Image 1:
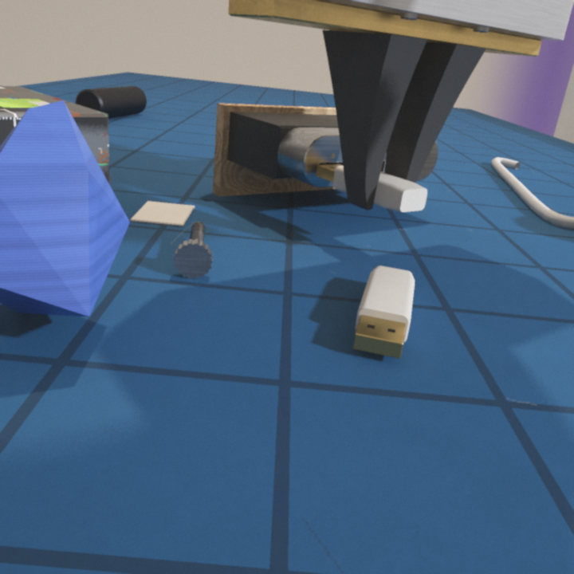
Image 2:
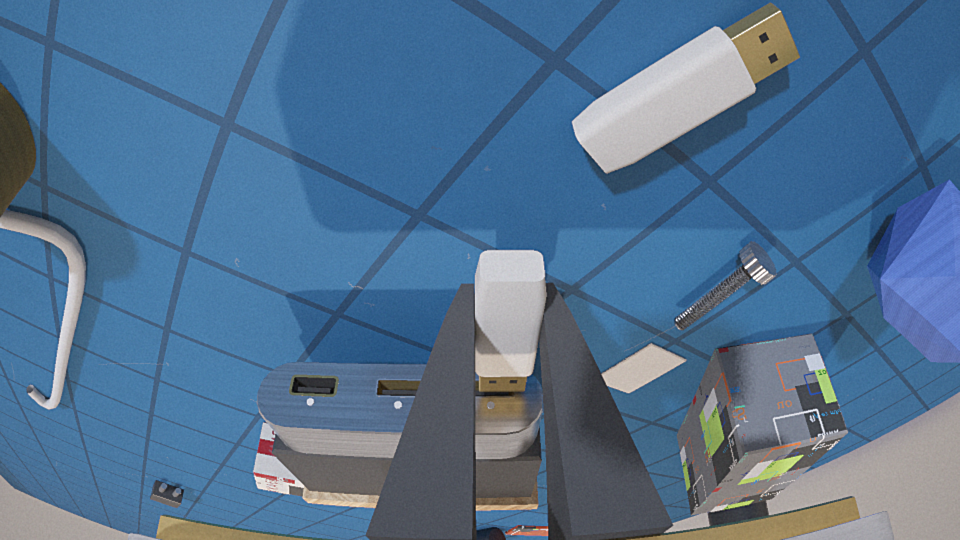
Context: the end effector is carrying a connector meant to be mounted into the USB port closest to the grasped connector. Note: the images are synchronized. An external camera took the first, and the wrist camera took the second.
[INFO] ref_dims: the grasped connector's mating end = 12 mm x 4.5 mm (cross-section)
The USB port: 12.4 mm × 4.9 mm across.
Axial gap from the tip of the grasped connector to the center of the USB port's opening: 2 mm
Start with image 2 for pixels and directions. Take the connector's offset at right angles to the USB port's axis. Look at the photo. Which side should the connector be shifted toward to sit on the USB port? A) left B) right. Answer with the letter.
A
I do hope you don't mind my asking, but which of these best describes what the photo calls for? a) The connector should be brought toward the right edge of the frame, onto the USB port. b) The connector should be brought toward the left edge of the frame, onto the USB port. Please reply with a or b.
b
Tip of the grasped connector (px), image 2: [501, 384]
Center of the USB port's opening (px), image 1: [330, 168]
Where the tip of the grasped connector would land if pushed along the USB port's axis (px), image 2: [501, 387]
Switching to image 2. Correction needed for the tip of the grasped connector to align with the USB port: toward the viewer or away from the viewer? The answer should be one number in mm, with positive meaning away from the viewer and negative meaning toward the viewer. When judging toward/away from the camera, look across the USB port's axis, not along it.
0
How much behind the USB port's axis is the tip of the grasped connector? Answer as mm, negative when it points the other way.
0
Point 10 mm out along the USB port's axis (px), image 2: [490, 369]
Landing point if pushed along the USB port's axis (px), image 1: [325, 169]
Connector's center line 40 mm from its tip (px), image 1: [397, 194]
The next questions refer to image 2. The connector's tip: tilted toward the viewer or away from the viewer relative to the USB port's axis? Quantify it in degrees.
0 degrees
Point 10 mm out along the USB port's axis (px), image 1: [346, 173]
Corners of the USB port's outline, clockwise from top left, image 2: [467, 380], [513, 380], [513, 395], [467, 396]
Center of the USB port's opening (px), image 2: [490, 388]
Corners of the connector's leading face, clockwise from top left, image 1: [316, 164], [340, 164], [338, 175], [315, 176]
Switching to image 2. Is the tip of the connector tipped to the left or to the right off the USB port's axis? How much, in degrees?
Left, 1 degree
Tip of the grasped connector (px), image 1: [327, 170]
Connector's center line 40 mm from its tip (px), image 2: [509, 291]
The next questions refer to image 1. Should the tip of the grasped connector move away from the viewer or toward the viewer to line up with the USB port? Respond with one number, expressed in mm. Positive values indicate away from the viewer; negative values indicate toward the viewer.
3
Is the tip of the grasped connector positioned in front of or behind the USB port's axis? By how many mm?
In front, 3 mm
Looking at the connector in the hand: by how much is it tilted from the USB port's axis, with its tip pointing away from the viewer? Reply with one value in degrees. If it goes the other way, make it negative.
1
